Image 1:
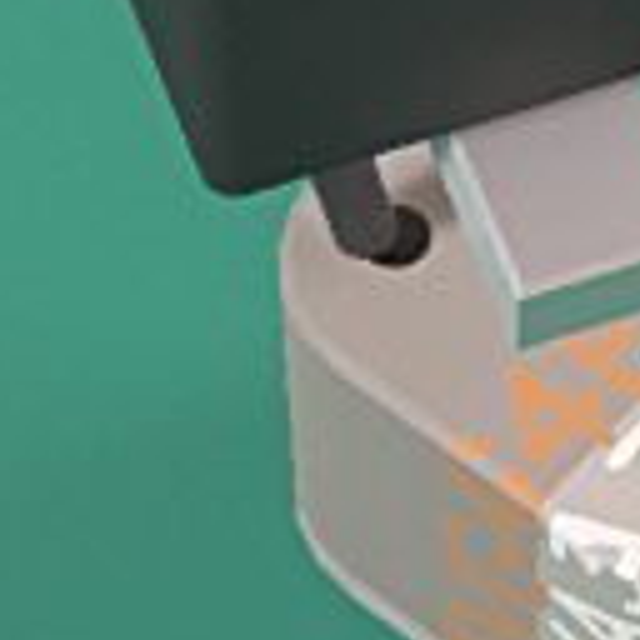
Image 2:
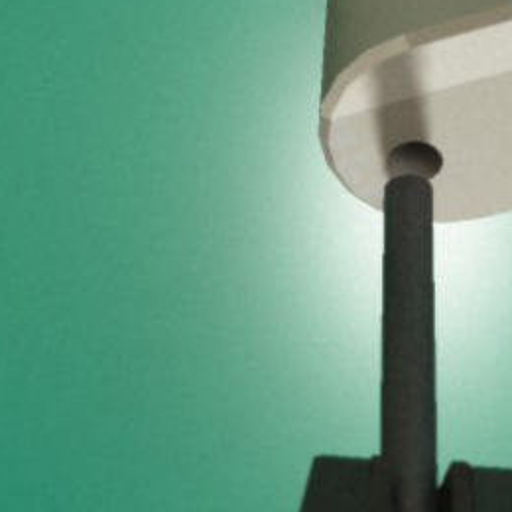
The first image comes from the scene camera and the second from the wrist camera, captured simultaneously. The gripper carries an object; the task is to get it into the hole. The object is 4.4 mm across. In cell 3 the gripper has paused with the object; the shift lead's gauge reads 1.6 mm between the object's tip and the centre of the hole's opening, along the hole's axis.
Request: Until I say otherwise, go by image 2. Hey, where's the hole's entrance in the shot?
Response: [414, 162]

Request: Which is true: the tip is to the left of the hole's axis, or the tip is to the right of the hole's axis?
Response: Left

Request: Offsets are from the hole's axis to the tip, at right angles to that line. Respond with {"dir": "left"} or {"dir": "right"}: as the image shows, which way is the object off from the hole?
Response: {"dir": "left"}

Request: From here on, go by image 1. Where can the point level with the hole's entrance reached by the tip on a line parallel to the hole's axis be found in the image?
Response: [366, 242]

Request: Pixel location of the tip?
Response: [365, 230]

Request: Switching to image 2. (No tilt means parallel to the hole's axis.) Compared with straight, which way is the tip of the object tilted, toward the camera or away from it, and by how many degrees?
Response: Toward the camera, 9°

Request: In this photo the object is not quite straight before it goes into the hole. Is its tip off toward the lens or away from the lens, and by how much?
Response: Toward the lens, 9°

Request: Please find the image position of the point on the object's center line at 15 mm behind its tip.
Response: [408, 338]

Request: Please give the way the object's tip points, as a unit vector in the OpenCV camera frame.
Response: [-0.01, -0.83, 0.55]

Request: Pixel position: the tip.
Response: [408, 189]

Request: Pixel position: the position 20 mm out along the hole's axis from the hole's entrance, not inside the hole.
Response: [423, 342]

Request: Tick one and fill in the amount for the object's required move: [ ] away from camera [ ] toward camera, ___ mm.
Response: Toward camera, 2 mm

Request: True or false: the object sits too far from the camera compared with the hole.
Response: True

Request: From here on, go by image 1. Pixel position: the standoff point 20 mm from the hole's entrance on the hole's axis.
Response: [387, 72]

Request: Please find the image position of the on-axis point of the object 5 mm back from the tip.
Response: [351, 194]

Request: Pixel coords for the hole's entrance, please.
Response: [394, 236]

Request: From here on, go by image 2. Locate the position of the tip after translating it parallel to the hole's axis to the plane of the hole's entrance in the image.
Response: [407, 177]

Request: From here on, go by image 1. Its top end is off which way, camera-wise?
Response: Toward the camera.
